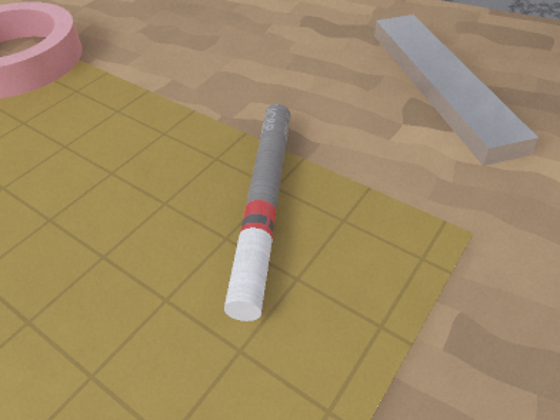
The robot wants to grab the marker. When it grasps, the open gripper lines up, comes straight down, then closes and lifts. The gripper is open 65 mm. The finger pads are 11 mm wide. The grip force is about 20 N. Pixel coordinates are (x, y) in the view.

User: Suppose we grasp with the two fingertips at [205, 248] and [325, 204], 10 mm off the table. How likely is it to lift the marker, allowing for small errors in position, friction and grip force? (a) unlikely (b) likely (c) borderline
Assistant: c
